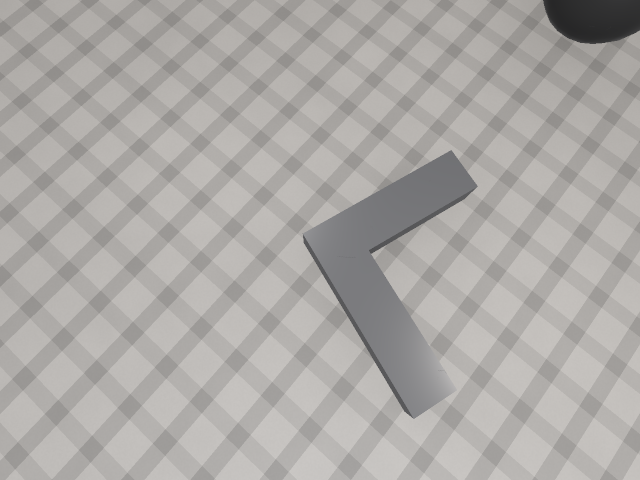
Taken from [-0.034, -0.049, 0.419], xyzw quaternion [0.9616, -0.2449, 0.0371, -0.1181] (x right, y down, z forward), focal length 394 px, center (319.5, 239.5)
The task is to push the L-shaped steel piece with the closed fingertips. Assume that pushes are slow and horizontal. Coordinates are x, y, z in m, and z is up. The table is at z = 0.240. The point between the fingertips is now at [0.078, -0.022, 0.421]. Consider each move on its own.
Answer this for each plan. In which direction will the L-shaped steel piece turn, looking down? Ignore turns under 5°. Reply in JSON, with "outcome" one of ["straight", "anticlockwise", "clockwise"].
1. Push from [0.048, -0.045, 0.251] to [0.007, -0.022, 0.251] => {"outcome": "anticlockwise"}
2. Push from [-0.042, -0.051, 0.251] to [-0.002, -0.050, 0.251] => {"outcome": "anticlockwise"}
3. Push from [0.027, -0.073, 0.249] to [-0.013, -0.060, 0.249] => {"outcome": "clockwise"}
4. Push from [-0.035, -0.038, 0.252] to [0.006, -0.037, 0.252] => {"outcome": "straight"}
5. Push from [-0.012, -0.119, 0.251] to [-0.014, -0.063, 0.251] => {"outcome": "clockwise"}
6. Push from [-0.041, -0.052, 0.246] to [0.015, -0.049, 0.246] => {"outcome": "anticlockwise"}
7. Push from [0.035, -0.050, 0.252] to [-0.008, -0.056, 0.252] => {"outcome": "clockwise"}
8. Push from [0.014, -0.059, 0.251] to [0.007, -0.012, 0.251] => {"outcome": "straight"}
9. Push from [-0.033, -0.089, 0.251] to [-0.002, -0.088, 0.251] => {"outcome": "anticlockwise"}
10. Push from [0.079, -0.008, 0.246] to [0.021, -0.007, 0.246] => {"outcome": "anticlockwise"}
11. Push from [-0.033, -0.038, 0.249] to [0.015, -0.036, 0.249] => {"outcome": "straight"}
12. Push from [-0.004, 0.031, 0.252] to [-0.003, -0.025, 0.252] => {"outcome": "anticlockwise"}
